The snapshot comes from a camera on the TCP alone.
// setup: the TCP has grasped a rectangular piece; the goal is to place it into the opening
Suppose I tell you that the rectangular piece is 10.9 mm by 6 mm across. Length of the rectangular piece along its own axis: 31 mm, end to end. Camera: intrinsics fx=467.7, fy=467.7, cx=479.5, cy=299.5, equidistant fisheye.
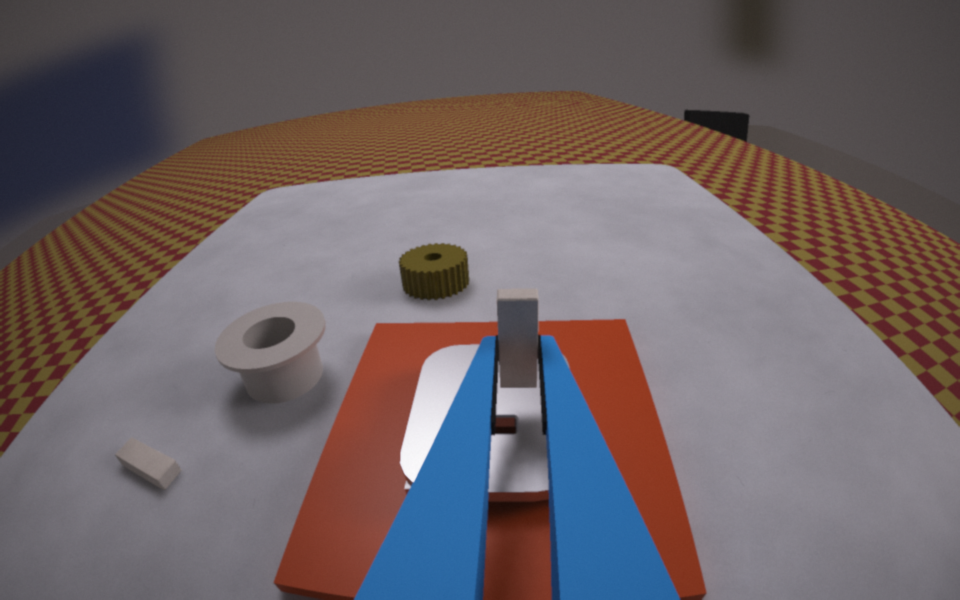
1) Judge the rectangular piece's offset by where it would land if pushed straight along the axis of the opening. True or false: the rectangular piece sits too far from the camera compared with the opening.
True

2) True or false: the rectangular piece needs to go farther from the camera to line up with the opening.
False

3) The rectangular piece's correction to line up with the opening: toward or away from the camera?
Toward

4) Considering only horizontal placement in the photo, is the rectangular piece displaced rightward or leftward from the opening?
It's displaced rightward.

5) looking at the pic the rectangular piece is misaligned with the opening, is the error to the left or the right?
to the right
